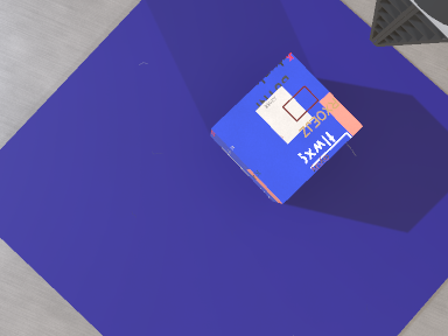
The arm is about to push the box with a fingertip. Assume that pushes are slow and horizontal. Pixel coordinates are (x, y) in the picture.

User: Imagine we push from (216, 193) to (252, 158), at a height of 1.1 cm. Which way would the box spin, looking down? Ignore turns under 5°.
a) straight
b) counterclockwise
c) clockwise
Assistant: a
